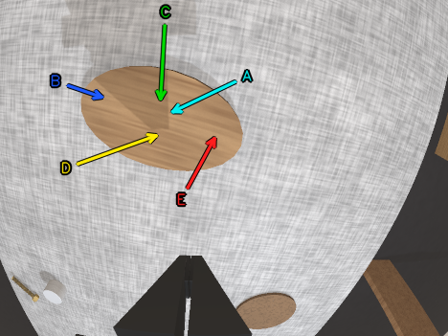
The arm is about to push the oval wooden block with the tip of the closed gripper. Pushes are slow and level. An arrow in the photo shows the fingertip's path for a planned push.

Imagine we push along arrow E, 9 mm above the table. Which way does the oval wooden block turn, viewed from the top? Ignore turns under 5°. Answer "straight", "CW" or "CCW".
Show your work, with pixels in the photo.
The push goes from (187, 187) to (214, 138).
In the photo, it goes mostly up.
The center of mass is at (159, 118).
The push's line passes right of the center of mass.
Pushing up, right of the center of mass, turns it counterclockwise.
Answer: CCW
